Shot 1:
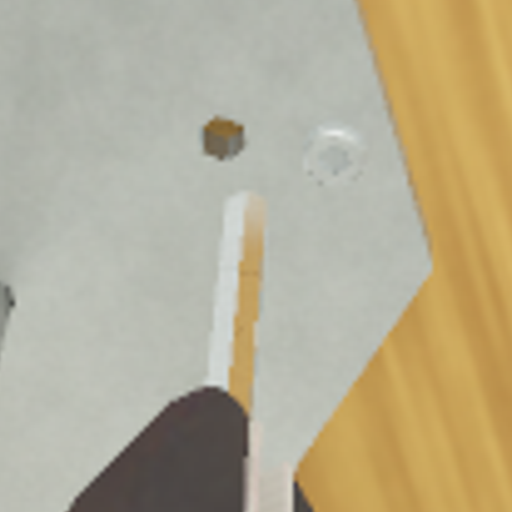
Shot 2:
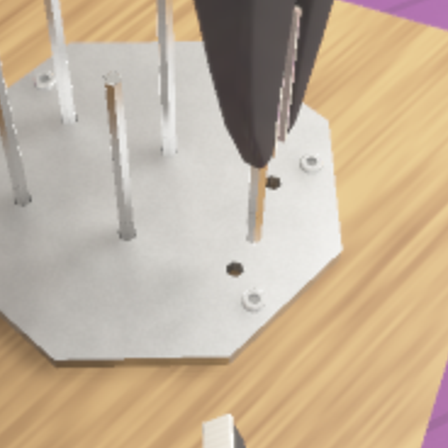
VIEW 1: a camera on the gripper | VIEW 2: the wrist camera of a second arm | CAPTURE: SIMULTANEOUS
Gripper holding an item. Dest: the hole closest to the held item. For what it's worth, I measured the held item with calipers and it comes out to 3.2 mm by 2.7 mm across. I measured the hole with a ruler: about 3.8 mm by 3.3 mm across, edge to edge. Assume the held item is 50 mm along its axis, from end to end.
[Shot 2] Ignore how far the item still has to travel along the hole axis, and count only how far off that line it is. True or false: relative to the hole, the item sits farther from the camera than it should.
False
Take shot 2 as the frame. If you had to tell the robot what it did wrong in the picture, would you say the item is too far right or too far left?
I'd say it's too far right.
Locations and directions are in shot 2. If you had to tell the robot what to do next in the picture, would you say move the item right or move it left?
I'd say move it left.
